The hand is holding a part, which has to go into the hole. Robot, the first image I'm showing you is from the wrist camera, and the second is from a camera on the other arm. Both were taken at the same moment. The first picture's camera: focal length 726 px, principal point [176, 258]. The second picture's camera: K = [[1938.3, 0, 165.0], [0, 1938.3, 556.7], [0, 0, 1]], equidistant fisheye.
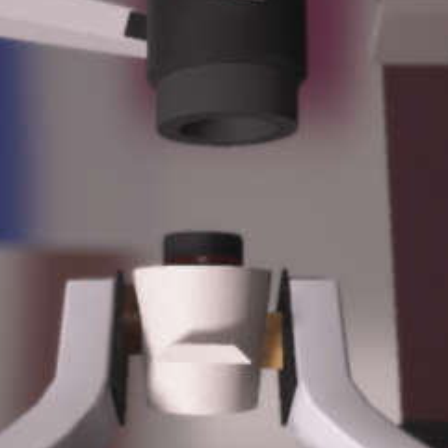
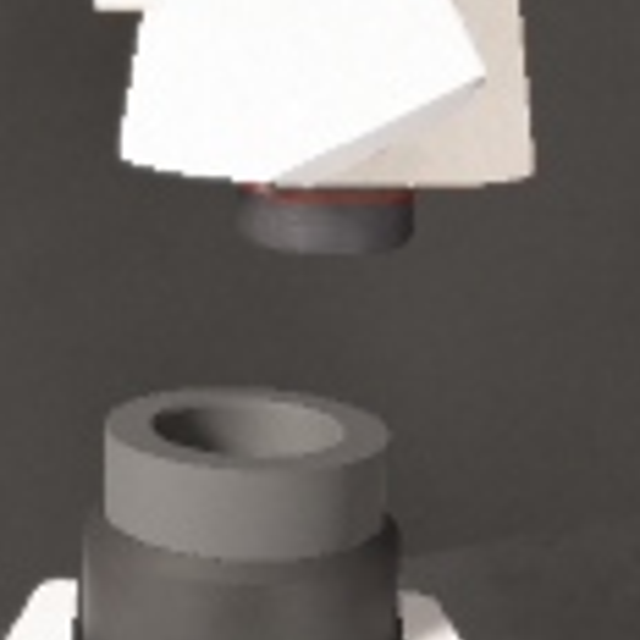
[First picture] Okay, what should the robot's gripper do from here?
Move the part 4 mm to the right and 5 mm nearer to the camera. Then push it straight in.
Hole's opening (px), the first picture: [226, 130]
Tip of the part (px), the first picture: [202, 235]
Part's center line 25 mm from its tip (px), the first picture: [202, 392]
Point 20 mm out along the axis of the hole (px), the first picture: [227, 258]
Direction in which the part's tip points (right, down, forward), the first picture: [0.01, -1.00, 0.08]
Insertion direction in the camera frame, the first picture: [0.00, -1.00, 0.07]
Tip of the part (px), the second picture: [324, 236]
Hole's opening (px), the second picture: [247, 426]
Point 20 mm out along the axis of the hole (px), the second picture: [259, 172]
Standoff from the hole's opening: 16 mm
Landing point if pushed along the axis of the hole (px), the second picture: [312, 443]
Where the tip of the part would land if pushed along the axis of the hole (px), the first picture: [202, 138]
